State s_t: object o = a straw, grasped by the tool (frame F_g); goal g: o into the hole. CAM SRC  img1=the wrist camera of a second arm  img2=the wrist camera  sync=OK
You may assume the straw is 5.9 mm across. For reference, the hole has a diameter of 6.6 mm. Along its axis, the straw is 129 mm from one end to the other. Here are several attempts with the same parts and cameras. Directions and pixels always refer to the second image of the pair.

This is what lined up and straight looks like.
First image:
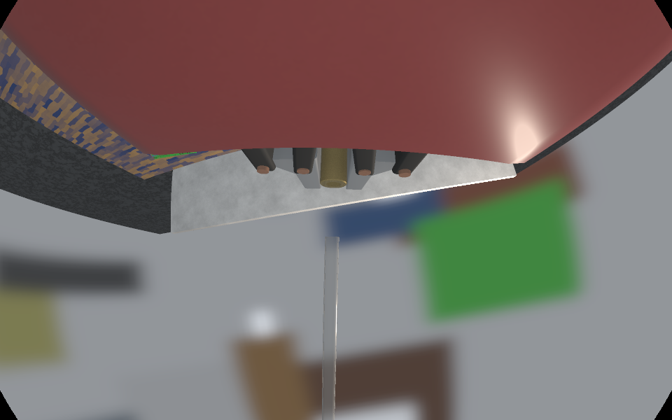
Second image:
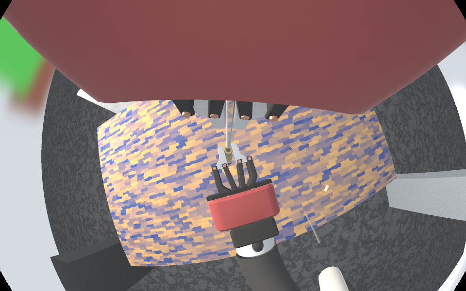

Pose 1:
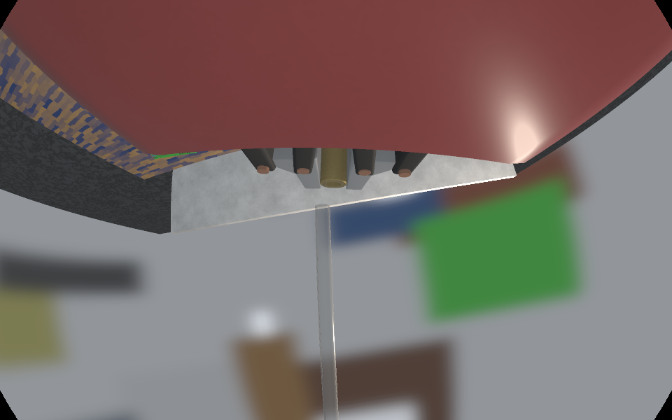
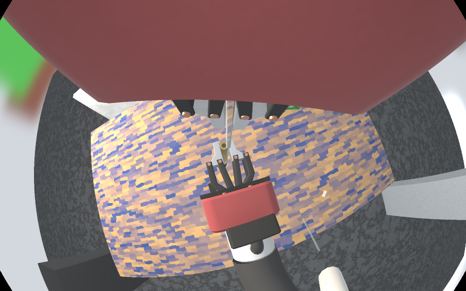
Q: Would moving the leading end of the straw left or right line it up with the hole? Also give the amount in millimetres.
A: 6.2 mm left
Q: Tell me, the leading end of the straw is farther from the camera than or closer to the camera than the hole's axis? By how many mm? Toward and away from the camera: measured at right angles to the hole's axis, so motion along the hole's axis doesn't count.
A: 4.3 mm closer
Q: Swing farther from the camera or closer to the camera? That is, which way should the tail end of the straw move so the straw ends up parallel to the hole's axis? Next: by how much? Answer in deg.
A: 6° farther
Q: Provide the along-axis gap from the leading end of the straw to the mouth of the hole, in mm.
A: 11.4

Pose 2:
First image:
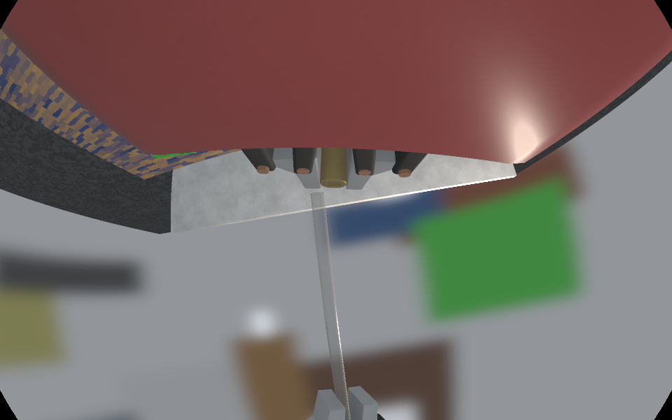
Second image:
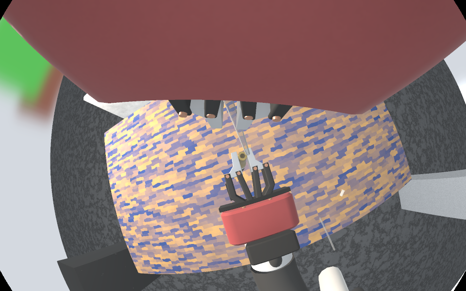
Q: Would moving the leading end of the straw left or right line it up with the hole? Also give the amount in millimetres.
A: 6.6 mm left
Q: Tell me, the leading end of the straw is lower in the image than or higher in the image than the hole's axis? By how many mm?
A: 2.6 mm higher
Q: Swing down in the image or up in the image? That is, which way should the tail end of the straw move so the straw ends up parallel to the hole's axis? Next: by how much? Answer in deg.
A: 4° down
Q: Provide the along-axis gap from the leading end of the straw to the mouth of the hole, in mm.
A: 4.2
